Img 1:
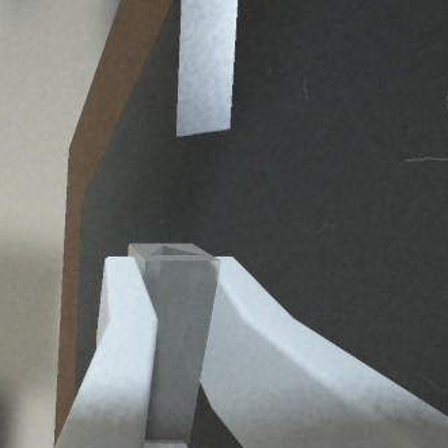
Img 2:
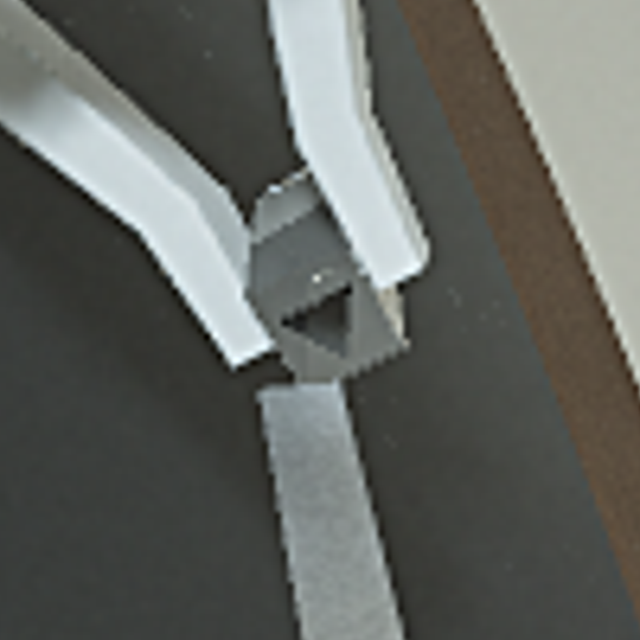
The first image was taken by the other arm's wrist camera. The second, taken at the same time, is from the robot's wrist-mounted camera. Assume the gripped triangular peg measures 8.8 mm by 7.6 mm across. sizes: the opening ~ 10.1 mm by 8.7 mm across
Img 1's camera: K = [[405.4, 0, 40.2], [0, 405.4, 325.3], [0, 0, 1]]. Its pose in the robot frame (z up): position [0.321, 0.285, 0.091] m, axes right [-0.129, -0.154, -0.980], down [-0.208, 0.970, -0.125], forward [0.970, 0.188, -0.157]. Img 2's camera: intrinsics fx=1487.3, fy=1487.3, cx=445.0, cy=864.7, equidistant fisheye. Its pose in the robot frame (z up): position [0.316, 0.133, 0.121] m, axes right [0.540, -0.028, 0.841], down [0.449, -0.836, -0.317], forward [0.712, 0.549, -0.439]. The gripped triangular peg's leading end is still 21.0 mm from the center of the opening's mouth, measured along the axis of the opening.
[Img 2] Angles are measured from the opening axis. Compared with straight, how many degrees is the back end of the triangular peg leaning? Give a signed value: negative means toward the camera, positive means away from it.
+11°

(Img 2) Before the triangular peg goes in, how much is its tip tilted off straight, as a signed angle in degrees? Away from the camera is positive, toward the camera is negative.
-11°

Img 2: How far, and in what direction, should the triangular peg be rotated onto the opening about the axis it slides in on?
28 degrees counterclockwise

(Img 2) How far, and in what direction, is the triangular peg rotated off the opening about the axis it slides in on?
28 degrees clockwise

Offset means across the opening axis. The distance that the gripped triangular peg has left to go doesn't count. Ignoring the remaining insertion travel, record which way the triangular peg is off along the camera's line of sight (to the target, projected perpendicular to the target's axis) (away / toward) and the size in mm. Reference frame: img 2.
Away, 1.5 mm

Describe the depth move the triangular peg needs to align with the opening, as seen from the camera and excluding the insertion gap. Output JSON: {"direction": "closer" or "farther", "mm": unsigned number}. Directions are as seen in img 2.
{"direction": "closer", "mm": 1.5}

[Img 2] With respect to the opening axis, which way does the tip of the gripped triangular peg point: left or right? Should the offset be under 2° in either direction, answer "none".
Left

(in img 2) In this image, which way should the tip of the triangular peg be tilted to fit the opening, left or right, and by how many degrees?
Right, 7 degrees
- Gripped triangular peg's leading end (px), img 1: (203, 136)
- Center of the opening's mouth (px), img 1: (171, 251)
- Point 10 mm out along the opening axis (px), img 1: (177, 199)
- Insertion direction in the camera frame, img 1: [0.00, 0.92, 0.39]
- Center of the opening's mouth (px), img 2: (325, 322)
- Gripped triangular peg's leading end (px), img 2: (299, 403)
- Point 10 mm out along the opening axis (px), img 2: (326, 353)
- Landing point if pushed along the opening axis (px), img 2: (301, 333)
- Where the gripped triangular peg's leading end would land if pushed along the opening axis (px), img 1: (187, 251)

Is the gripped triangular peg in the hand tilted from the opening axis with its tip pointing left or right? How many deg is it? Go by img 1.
Right, 5°

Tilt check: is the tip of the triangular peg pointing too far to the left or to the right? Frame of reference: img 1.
right
